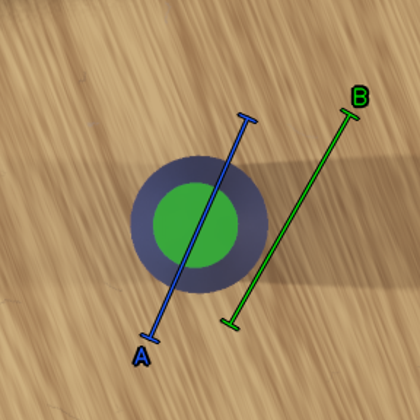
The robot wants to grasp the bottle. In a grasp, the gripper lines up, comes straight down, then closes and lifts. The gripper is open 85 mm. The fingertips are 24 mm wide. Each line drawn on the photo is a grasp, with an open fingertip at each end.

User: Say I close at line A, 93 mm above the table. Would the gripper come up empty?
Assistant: No.
